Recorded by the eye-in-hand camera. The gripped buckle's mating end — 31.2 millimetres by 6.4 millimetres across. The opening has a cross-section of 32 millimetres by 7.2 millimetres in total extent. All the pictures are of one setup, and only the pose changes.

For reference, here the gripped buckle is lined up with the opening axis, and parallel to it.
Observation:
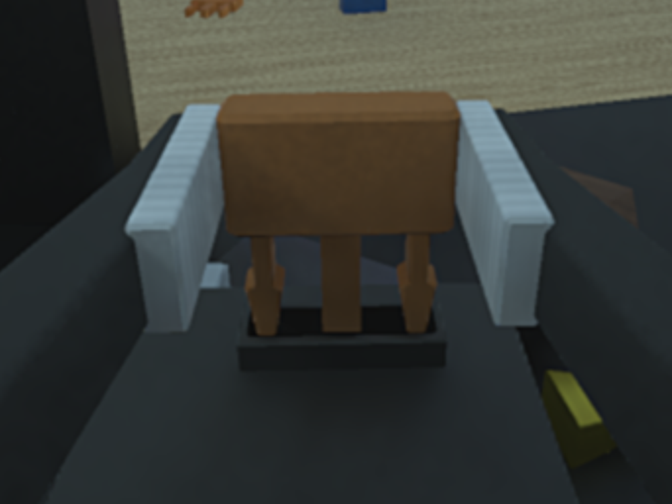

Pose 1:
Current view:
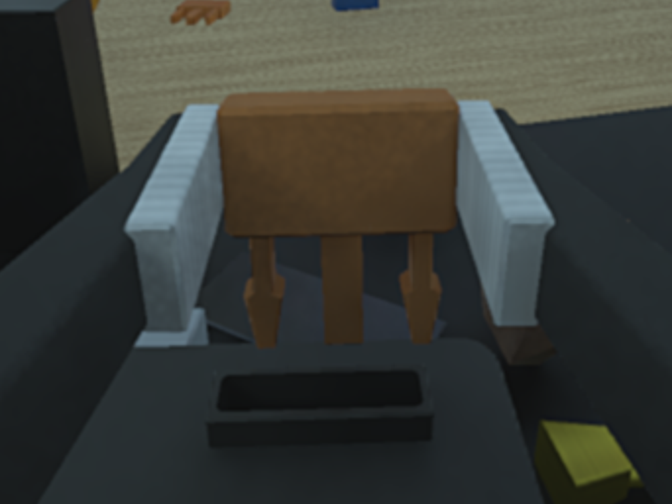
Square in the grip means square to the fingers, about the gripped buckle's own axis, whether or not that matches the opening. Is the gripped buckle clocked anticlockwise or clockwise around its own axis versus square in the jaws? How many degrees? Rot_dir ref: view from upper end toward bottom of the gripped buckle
0°
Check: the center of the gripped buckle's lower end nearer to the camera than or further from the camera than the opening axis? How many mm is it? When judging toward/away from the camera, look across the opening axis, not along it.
6.9 mm further
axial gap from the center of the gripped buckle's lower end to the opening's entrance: 4.8 mm

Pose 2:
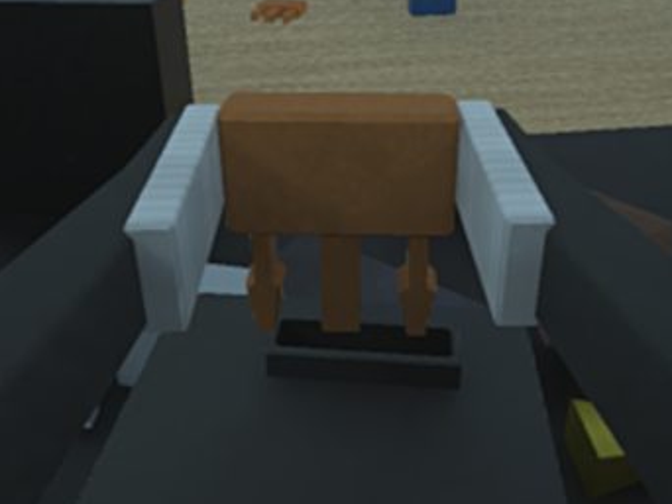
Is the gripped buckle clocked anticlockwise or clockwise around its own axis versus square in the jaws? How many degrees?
3° clockwise
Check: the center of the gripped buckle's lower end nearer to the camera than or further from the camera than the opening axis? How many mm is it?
4.4 mm nearer
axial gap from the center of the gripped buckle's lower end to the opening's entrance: 7.9 mm

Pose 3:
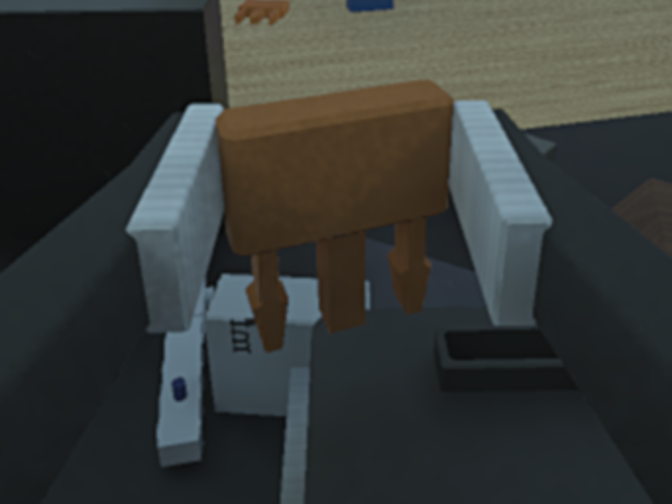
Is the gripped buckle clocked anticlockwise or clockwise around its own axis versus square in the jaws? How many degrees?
19° anticlockwise
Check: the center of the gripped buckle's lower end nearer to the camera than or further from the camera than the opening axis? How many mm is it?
8.3 mm nearer
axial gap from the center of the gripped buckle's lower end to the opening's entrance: 8.0 mm
